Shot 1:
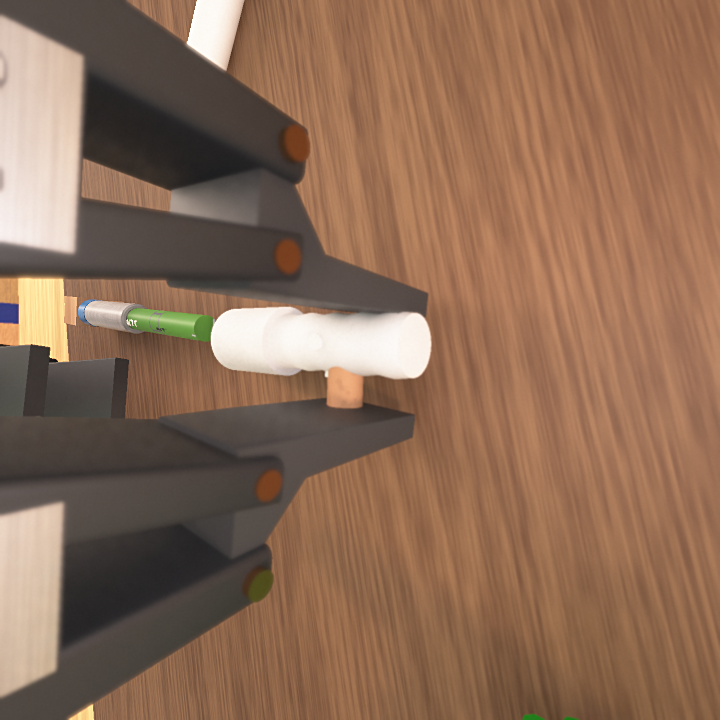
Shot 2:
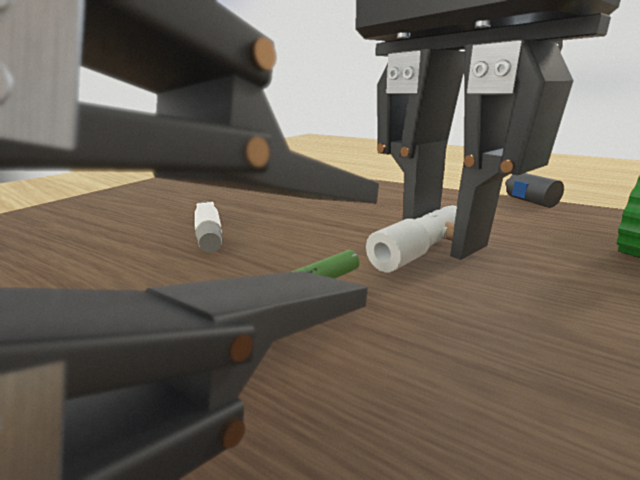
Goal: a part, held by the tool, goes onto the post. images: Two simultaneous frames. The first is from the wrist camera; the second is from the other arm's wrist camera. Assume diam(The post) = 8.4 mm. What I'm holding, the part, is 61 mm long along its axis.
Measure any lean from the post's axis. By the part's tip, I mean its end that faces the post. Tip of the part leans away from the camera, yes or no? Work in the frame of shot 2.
No
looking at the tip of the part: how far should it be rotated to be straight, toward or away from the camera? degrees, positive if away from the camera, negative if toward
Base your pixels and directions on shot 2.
+4°
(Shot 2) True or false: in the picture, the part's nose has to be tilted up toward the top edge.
True
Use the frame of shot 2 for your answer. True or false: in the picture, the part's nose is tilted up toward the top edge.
False
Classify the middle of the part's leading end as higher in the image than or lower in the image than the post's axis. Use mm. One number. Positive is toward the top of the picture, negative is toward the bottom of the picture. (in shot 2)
-1.9
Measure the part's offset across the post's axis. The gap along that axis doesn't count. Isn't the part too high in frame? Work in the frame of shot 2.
No
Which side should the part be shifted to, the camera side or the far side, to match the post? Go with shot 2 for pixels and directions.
The far side, 1.2 mm.
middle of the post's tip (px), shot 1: (206, 328)
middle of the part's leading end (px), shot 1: (237, 339)
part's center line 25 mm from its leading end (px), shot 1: (296, 341)
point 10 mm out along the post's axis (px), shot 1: (224, 331)
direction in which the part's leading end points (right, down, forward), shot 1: [-0.79, -0.05, 0.62]
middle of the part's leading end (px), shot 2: (382, 252)
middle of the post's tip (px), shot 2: (352, 259)
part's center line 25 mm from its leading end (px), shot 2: (415, 236)
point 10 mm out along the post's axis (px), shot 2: (369, 252)
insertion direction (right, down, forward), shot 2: [-0.77, 0.26, -0.58]
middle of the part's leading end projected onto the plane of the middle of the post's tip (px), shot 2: (355, 263)
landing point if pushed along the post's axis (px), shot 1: (208, 335)
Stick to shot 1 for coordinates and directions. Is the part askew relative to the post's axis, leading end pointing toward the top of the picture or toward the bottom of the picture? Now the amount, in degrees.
4° down
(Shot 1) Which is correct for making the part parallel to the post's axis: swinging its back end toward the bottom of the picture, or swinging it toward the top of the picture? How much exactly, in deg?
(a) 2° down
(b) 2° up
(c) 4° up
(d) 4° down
d
